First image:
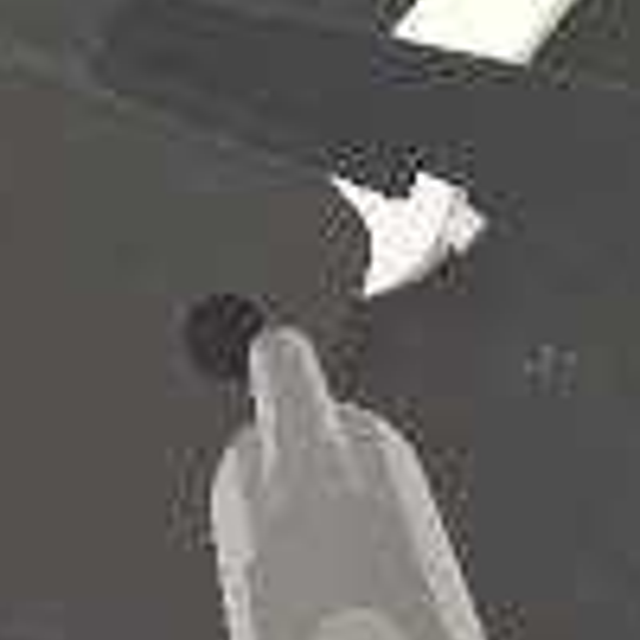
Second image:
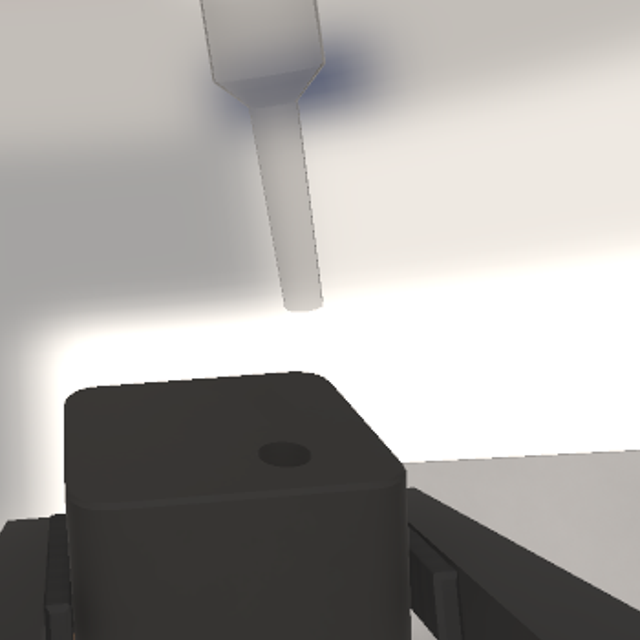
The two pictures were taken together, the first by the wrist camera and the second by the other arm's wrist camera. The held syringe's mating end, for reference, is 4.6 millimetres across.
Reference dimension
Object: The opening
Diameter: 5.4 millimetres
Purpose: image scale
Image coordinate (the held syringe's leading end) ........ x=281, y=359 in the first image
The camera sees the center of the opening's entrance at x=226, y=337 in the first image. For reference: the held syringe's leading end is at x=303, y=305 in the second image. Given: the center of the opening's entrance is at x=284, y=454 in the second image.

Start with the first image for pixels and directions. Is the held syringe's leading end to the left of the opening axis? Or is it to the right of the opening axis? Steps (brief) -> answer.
Tip at x=281, y=359, opening at x=226, y=337
Gap along the axis ≈ 15.4 mm
Pushed straight in, it lands at x=255, y=308
Its miss has a component of 29.0 px to the right
Scale that way ≈ 16.15 px/mm
Offset = 29.0 / 16.15 = 1.8 mm
So: right
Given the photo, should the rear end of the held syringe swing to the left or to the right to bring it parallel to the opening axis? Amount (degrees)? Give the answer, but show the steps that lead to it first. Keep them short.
Tip at x=281, y=359
30 mm back along its center line: x=334, y=563
If it were straight, that would be at x=350, y=491
The difference has a component of 16.1 px to the left
At about 21.75 px/mm, that's 16.1 / 21.75 = 0.7 mm
Its rear end leans asin(0.7 / 30) = 1° that way, so its tip points to the right
So: 1 degree right
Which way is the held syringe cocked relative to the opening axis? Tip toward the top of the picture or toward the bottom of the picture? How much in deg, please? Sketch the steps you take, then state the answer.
Tip at x=281, y=359
30 mm back along its center line: x=334, y=563
If it were straight, that would be at x=350, y=491
The difference has a component of 73.2 px toward the bottom of the picture
At about 22.37 px/mm, that's 73.2 / 22.37 = 3.3 mm
Its rear end leans asin(3.3 / 30) = 6° that way, so its tip points toward the top of the picture
So: 6 degrees up
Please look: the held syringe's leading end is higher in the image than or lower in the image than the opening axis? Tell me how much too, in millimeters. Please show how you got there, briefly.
Tip at x=281, y=359, opening at x=226, y=337
Gap along the axis ≈ 15.4 mm
Pushed straight in, it lands at x=255, y=308
Its miss has a component of 29.1 px toward the top of the picture
Scale that way ≈ 16.49 px/mm
Offset = 29.1 / 16.49 = 1.8 mm
So: 1.8 mm higher
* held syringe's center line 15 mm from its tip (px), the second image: x=280, y=154
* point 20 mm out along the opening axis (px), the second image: x=275, y=257
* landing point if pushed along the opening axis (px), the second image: x=310, y=457
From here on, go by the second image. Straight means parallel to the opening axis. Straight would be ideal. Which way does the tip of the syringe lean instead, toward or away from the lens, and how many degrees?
Away from the lens, 3°
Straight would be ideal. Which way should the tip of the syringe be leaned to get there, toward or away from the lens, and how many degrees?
Toward the lens, 3°
